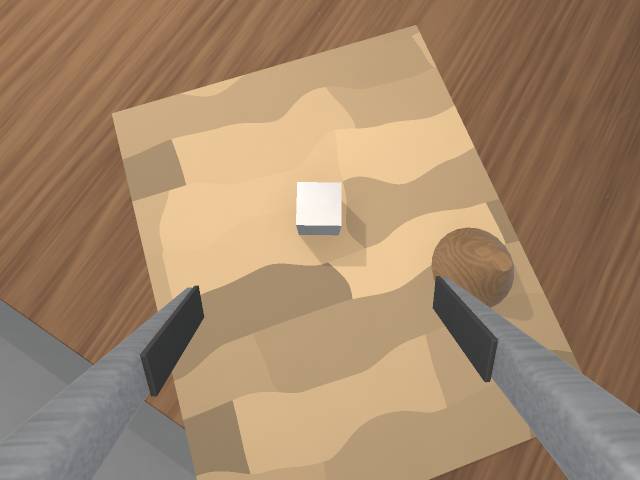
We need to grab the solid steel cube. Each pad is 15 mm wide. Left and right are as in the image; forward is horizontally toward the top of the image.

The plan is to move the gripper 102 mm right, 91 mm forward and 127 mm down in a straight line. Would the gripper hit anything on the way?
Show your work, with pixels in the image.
Path of the gripper's tip: (318, 296) to (435, 192)
Height above the table: 139 mm to 12 mm
Nothing is in the way.
Answer: No
